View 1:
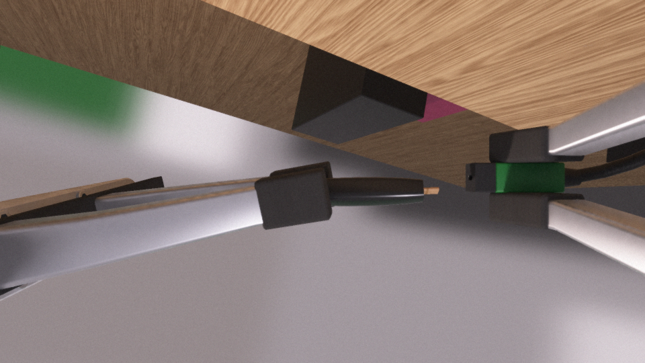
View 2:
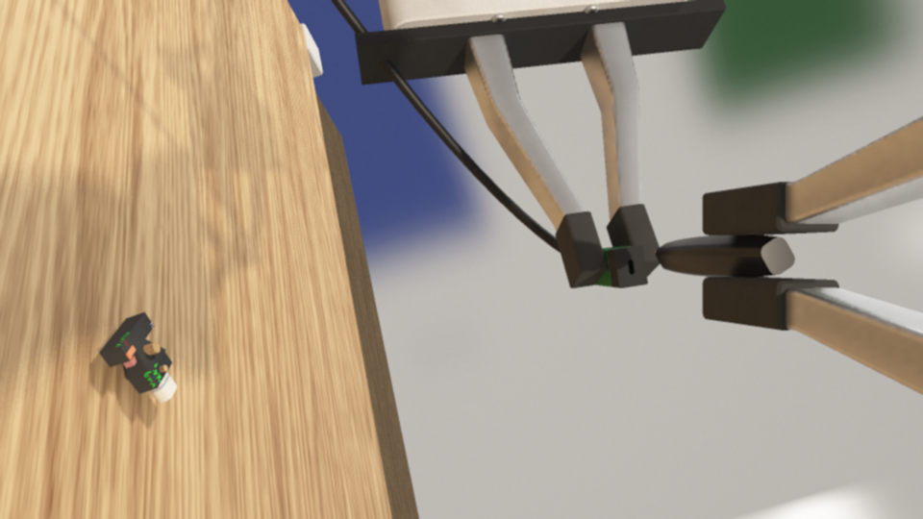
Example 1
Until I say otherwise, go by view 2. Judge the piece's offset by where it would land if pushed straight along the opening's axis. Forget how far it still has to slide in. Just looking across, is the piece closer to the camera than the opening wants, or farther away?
farther away

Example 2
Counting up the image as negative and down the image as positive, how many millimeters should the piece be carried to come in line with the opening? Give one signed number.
+3.0 mm

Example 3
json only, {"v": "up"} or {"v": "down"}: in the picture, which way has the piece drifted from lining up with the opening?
{"v": "up"}

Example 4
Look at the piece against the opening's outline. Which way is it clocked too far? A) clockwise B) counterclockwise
B

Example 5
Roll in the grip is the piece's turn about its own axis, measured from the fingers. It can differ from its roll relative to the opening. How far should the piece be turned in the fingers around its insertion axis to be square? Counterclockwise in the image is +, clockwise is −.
-32°

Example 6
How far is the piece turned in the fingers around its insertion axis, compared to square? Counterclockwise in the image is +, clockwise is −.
32°

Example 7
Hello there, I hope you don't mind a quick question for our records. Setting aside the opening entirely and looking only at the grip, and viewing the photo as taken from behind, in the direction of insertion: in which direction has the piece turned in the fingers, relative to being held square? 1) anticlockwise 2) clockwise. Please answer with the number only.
1
